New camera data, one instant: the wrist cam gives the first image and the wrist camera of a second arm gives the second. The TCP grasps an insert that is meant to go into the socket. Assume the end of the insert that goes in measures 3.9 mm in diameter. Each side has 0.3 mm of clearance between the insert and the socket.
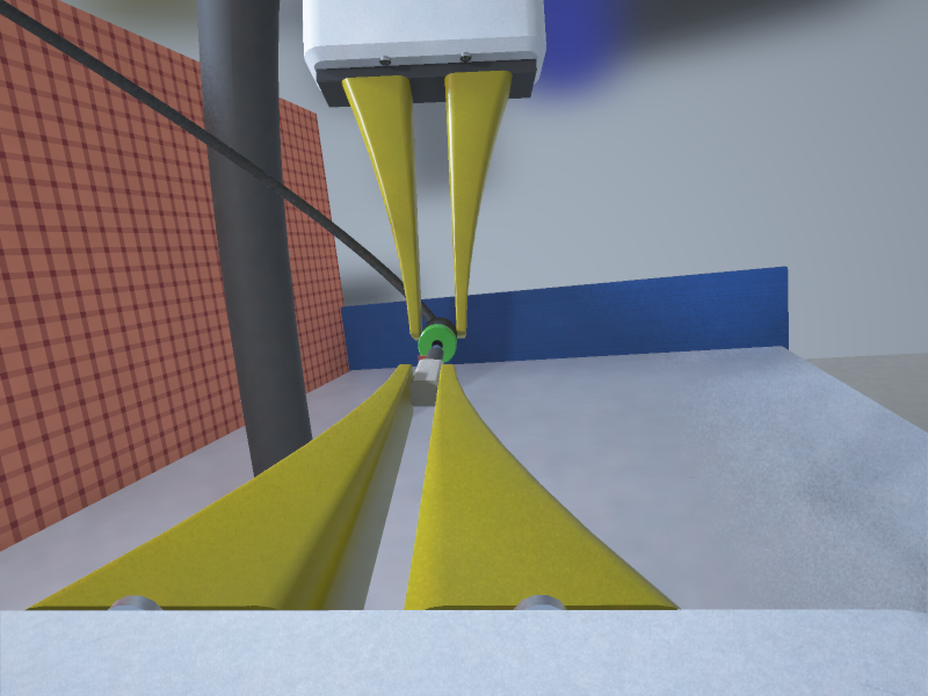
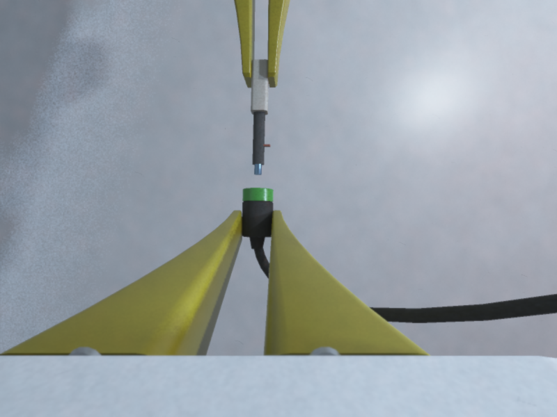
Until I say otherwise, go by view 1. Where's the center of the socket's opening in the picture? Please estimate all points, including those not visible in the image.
x=437, y=345
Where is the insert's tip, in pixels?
x=436, y=349
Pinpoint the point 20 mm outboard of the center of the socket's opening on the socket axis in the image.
x=434, y=357
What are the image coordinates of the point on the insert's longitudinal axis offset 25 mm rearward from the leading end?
x=432, y=365
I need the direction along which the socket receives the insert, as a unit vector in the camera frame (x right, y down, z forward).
[0.00, -0.21, 0.98]
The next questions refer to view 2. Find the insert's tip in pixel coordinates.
x=257, y=174
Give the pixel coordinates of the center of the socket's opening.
x=258, y=189
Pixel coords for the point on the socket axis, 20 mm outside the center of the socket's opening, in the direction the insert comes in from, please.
x=258, y=150
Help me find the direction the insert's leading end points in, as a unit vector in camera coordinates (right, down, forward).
[-0.02, 1.00, -0.04]
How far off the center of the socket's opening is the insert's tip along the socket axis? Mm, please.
7 mm
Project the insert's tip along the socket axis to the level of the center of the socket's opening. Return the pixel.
x=257, y=189
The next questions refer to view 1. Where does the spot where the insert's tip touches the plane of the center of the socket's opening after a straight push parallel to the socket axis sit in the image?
x=437, y=345
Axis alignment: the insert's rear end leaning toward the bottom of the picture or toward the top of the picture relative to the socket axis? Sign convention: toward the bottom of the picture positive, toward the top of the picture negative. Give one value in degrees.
0
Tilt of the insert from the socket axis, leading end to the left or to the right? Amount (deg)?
0°
